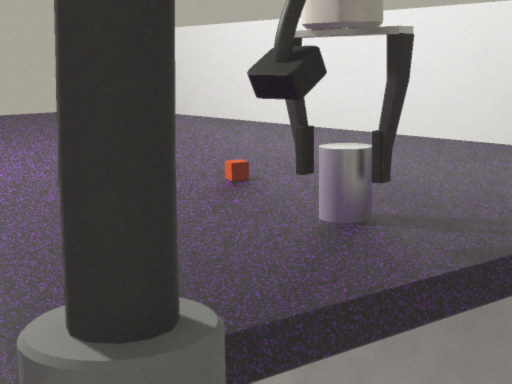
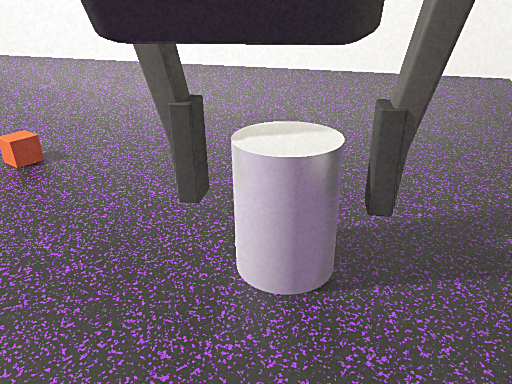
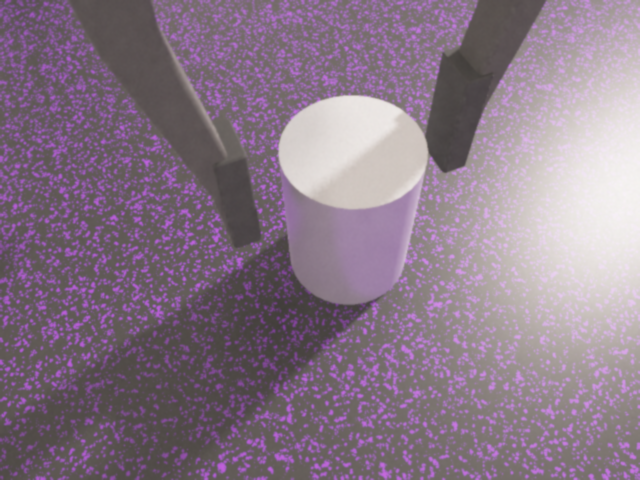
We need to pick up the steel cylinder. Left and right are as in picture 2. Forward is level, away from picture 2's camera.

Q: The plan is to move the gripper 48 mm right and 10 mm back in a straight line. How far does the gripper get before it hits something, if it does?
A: About 13 mm
